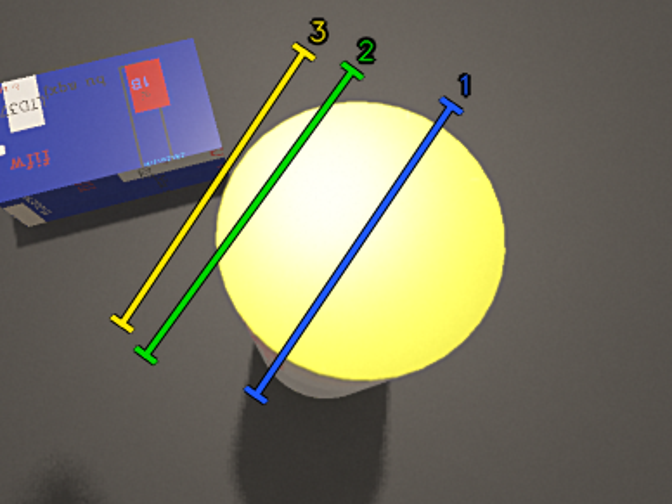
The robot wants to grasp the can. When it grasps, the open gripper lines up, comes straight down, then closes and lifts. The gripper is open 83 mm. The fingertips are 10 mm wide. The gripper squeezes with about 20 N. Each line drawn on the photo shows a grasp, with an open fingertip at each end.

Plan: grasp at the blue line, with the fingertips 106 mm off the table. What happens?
It's held firmly, and lifts cleanly.
